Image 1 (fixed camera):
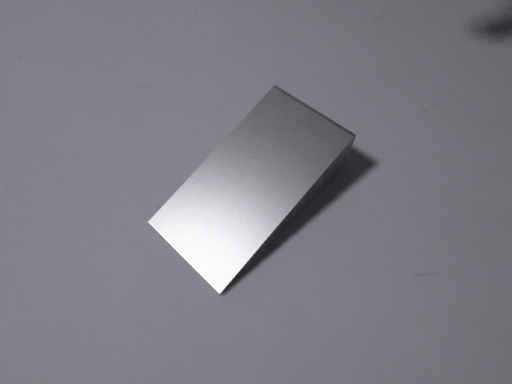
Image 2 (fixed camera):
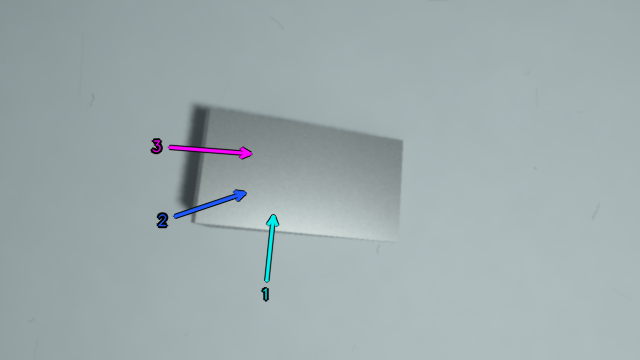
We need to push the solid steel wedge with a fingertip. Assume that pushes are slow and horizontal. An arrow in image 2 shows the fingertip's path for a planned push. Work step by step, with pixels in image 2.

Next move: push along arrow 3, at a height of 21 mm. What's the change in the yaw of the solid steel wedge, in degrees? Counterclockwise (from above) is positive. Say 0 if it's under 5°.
Center of mass: (279, 178)
Path: (170, 147) to (249, 153)
Looking along the push, its line passes 10 mm left of the center of mass.
Pushing on the left turns it clockwise.
Answer: -9
